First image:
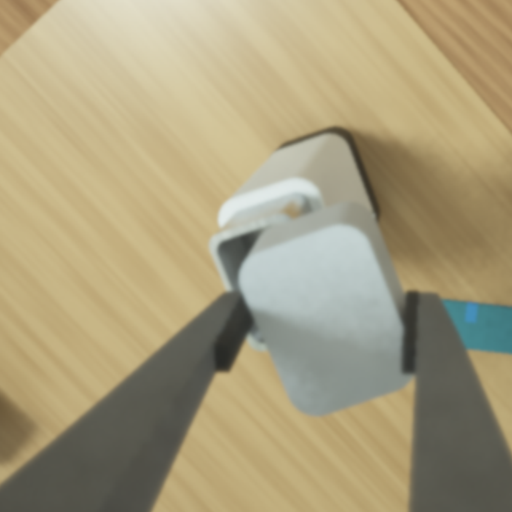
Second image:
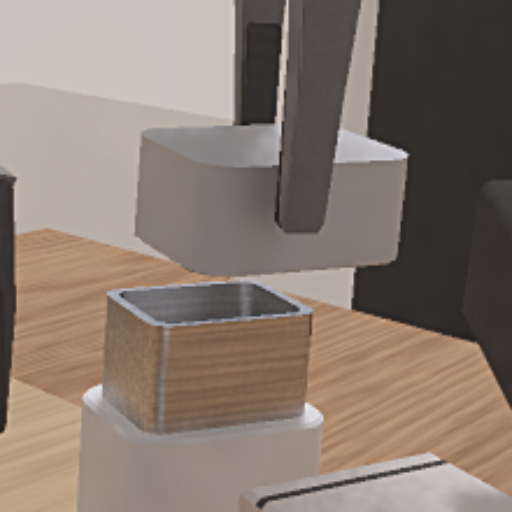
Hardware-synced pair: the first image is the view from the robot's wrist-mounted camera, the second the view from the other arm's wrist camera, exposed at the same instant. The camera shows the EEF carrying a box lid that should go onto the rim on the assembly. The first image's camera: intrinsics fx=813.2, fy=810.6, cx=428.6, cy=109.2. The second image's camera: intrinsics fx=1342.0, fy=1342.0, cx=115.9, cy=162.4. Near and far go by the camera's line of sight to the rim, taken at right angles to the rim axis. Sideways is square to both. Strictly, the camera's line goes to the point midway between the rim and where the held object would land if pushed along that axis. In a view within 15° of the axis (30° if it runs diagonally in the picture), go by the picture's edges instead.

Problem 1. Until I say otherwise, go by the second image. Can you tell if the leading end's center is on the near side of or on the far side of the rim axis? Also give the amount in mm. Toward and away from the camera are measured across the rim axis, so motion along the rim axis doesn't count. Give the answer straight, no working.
Near side, 14.5 mm

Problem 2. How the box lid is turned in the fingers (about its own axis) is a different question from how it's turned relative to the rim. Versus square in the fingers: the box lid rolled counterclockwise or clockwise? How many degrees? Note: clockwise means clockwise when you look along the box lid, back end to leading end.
Counterclockwise, 20.5°

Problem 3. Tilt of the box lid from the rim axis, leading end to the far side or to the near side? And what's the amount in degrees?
Far side, 1.9°

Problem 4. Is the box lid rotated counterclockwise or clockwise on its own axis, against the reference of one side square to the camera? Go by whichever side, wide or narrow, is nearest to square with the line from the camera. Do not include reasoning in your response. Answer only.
Counterclockwise
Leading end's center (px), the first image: (337, 290)
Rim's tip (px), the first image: (270, 283)
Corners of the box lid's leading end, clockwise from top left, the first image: (248, 234), (365, 193), (425, 344), (311, 383)
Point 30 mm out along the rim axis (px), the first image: (230, 353)
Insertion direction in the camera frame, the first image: [0.04, -0.18, 0.98]
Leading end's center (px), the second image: (264, 245)
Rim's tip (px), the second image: (209, 301)
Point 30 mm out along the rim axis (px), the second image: (223, 100)
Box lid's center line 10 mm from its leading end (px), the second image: (270, 173)
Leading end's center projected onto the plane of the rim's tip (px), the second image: (257, 336)
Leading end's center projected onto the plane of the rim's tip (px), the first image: (347, 265)
